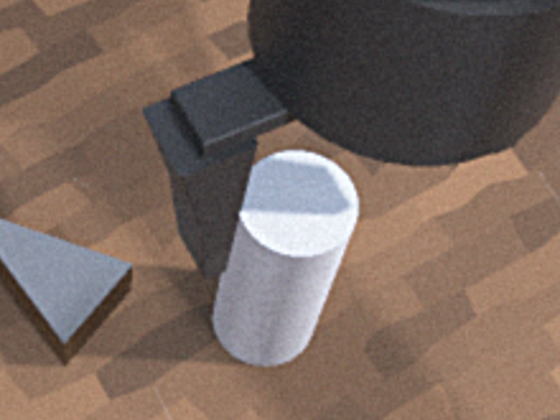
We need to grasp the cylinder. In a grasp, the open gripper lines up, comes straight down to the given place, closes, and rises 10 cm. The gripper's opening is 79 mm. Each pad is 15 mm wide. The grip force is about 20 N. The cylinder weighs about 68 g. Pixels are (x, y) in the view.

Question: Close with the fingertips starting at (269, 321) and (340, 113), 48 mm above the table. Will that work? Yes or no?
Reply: Yes
